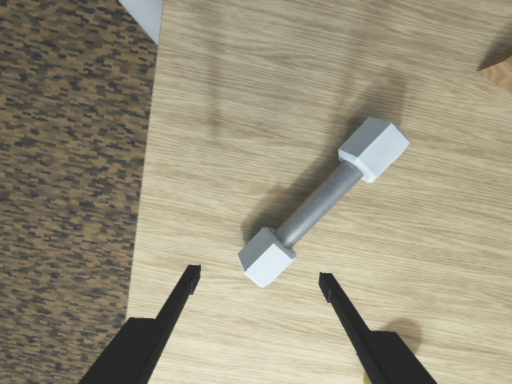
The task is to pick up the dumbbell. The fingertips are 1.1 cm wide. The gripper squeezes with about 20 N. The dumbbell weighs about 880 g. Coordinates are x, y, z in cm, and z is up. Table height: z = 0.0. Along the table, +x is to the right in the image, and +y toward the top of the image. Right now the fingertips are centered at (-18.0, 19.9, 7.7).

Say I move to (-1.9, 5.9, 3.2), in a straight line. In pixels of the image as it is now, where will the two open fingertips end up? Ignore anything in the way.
(365, 367) and (446, 371)

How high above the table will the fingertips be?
3.2 cm

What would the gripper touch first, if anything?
Nothing
